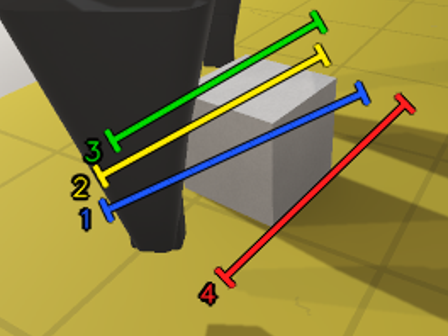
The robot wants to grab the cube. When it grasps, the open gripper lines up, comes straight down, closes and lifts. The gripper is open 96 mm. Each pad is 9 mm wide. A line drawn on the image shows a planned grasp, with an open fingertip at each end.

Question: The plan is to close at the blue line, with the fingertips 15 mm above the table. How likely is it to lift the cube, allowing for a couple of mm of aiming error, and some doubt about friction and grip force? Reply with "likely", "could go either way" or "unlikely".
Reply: likely
